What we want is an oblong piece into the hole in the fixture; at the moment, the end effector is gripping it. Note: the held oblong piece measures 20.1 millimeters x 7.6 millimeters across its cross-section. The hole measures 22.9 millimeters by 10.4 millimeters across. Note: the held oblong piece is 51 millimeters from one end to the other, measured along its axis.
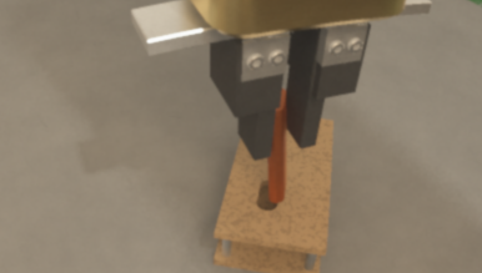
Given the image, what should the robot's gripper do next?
Swing the oblong piece's top 7 deg right, pivoting on its bottom. Move the oblong piece 4.1 mm left and 1.8 mm farther from the camera. Then push it straight in.

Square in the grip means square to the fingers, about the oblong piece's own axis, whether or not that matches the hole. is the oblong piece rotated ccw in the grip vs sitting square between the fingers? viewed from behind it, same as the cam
no

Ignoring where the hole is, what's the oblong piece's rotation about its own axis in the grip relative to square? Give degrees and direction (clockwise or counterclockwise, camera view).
31° clockwise
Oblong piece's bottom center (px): (277, 189)
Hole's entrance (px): (268, 194)
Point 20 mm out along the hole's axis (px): (272, 163)
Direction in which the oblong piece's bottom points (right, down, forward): [0.08, 0.65, 0.75]
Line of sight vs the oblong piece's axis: 49 deg

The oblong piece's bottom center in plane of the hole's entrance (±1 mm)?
No
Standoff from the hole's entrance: 6.3 mm
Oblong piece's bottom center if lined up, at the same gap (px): (269, 185)
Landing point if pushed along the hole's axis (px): (276, 198)
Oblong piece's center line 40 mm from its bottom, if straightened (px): (287, 121)
